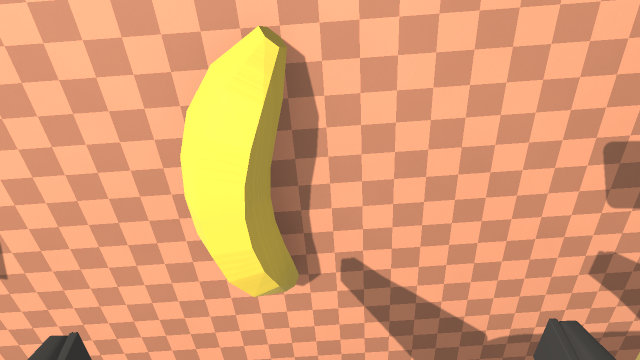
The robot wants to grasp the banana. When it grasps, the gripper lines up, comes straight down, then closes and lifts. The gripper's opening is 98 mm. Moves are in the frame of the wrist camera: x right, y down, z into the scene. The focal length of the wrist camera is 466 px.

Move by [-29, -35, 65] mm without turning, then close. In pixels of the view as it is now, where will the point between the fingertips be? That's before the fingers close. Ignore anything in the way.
[235, 182]

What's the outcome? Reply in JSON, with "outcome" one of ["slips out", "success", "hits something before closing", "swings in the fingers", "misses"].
{"outcome": "success"}

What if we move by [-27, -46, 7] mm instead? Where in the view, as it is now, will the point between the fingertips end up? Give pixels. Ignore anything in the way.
[200, 134]

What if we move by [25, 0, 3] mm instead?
[429, 338]

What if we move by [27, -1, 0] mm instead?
[440, 339]

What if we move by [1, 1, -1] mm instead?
[320, 349]

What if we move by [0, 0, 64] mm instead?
[317, 280]

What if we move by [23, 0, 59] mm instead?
[385, 283]
